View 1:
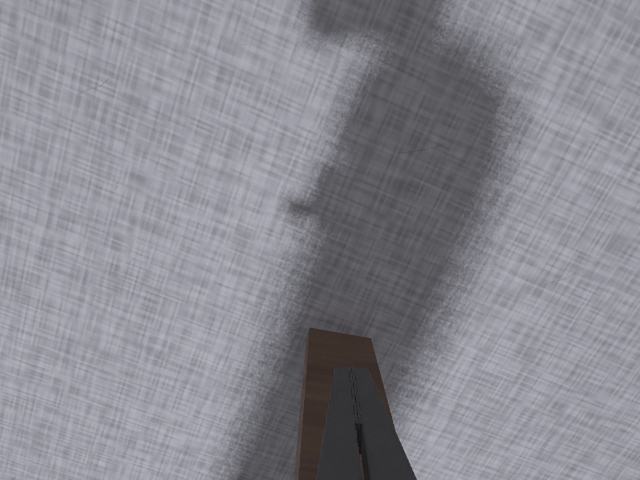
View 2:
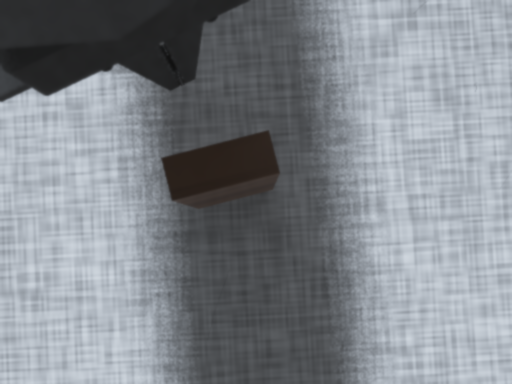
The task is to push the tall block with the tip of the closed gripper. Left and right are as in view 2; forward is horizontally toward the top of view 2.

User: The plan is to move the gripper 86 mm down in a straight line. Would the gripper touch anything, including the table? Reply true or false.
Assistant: false
